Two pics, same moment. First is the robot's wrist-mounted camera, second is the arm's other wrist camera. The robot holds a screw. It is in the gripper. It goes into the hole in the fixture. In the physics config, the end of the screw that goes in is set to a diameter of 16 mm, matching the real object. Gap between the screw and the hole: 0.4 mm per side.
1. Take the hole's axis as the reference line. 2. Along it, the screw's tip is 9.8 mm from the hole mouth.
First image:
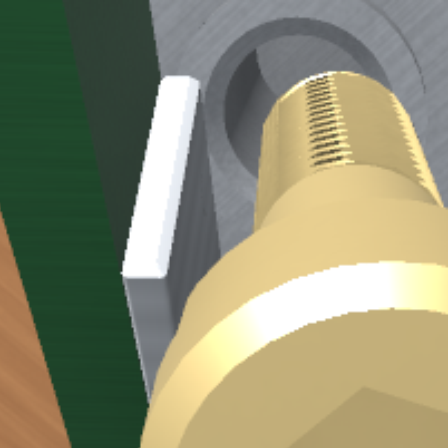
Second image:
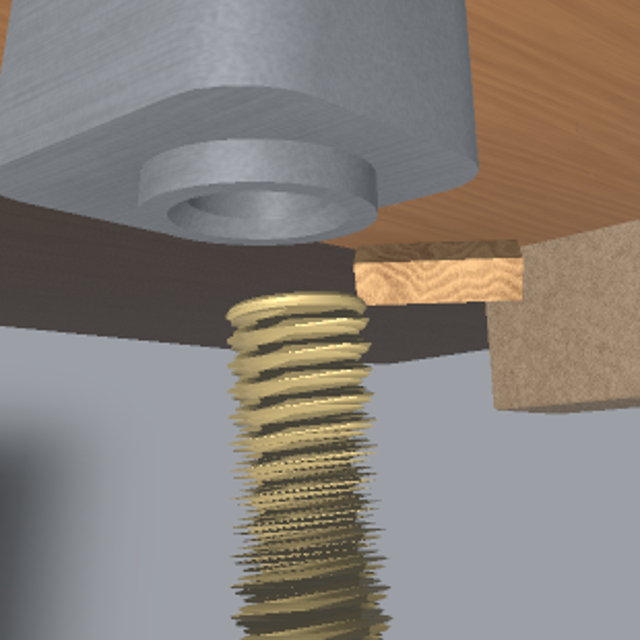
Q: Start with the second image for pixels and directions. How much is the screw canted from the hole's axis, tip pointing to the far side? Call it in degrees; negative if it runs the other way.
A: 0

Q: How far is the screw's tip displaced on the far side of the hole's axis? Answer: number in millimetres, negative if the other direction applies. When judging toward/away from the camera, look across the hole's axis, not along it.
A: 0.4

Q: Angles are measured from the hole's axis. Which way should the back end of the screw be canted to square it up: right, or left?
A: It should be canted left.

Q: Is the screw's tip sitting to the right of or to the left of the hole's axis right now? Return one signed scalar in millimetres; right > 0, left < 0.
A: 4.5

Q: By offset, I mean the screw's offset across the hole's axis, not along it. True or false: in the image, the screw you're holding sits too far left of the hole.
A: False

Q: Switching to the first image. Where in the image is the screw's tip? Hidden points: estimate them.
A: x=339, y=149

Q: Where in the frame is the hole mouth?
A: x=300, y=120

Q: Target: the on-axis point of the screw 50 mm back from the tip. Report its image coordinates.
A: x=362, y=320

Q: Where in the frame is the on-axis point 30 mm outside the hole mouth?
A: x=282, y=193

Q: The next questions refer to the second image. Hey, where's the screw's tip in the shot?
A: x=297, y=305

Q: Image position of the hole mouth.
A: x=258, y=217

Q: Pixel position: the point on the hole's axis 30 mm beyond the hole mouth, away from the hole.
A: x=250, y=509

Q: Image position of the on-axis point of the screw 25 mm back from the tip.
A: x=309, y=562

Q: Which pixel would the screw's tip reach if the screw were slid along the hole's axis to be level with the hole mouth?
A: x=297, y=218

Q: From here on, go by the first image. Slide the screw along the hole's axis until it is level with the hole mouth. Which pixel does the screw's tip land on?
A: x=341, y=128

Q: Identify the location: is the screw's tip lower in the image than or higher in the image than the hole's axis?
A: lower

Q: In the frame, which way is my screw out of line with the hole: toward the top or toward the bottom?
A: bottom
